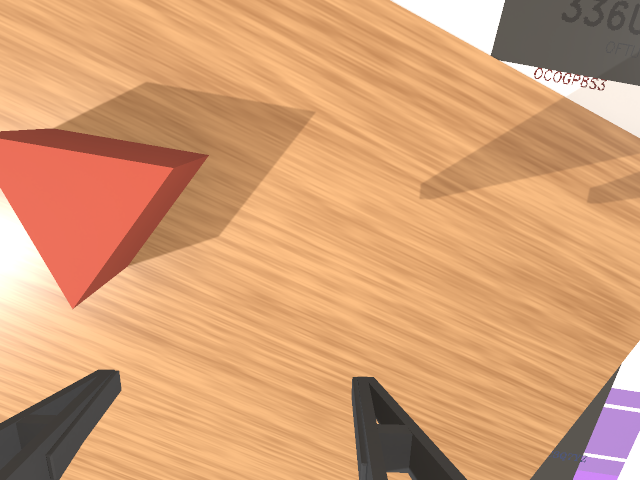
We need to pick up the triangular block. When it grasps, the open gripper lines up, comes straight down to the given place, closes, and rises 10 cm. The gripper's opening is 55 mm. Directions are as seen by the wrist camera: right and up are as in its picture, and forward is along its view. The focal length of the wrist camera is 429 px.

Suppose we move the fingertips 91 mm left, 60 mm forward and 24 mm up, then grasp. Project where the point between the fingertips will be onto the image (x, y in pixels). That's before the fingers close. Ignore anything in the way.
(26, 266)

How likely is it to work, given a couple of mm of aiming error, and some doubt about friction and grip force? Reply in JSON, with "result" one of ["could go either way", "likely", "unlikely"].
{"result": "unlikely"}
